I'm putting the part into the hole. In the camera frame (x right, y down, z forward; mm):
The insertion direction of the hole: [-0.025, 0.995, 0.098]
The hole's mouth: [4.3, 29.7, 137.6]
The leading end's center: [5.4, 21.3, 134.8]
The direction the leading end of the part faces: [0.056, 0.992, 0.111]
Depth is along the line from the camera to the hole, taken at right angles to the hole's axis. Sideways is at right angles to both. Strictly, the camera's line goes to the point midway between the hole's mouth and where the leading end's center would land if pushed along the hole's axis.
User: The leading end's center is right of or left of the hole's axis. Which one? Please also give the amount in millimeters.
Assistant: right, 0.9 mm
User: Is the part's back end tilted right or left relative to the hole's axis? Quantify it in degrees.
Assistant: left, 4.6°
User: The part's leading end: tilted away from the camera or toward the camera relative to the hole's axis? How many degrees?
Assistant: away, 1.0°
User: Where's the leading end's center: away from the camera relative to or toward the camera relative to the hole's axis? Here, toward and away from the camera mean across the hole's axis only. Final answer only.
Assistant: toward
